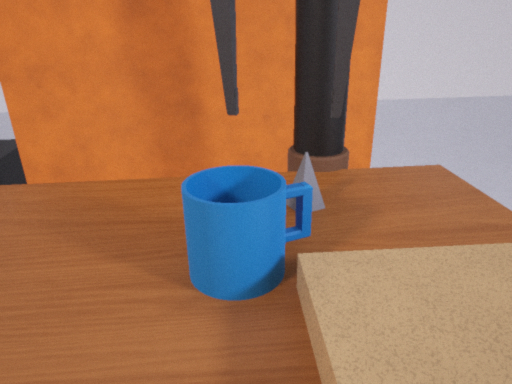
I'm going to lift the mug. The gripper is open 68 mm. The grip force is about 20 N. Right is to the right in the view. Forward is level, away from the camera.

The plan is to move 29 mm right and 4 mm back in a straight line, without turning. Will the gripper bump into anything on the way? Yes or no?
No
